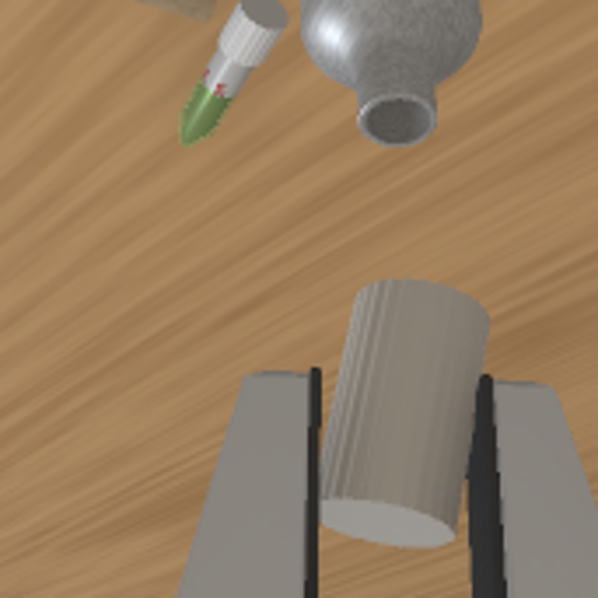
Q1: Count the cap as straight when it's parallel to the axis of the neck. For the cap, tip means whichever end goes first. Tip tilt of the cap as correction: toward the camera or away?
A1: As correction, the tip should be tilted 7° away from the camera.
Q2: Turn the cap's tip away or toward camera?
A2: away
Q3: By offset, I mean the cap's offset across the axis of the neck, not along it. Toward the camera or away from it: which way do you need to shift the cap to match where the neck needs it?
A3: Away
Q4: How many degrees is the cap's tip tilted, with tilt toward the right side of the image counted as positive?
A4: 13°
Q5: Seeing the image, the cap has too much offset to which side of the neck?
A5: The right
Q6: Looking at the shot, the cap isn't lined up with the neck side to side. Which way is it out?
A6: Right
